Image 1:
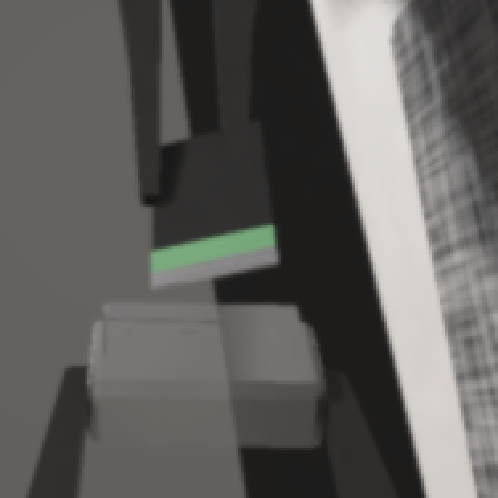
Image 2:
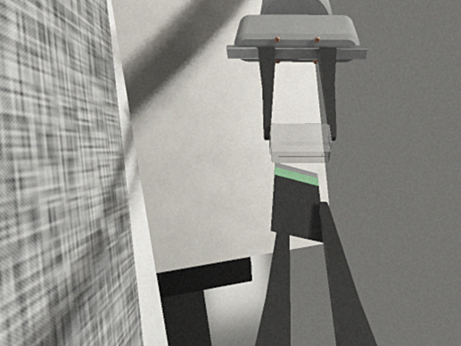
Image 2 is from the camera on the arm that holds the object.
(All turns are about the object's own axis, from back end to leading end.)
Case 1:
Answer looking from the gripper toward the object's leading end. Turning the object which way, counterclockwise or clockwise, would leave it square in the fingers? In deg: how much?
19 degrees counterclockwise
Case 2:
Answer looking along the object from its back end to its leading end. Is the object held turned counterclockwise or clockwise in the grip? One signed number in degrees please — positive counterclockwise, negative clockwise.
-19
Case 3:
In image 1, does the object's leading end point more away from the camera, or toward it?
toward
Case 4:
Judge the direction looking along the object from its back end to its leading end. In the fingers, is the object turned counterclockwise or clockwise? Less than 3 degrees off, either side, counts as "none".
clockwise
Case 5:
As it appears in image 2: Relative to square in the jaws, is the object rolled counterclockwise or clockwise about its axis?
clockwise
